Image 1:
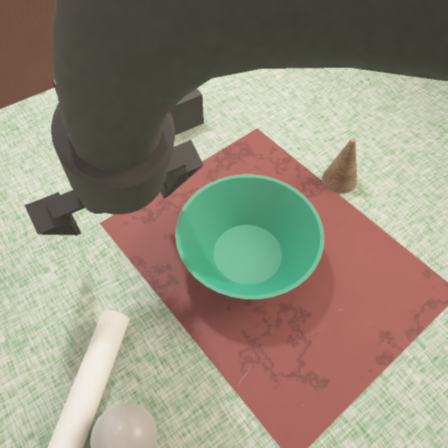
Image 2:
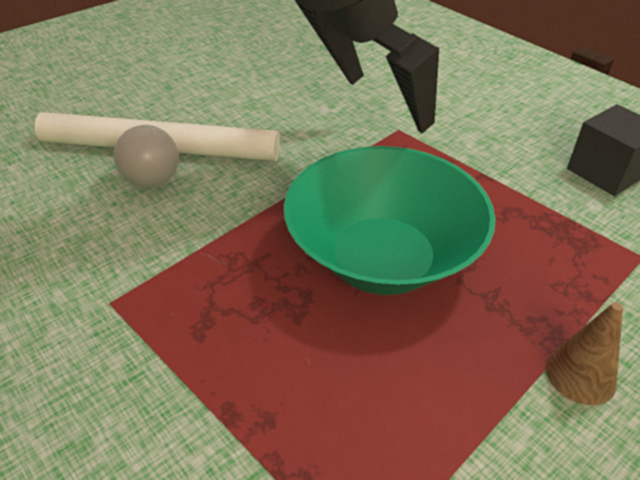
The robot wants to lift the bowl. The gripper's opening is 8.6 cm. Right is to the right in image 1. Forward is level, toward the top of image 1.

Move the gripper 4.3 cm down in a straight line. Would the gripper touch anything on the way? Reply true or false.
true
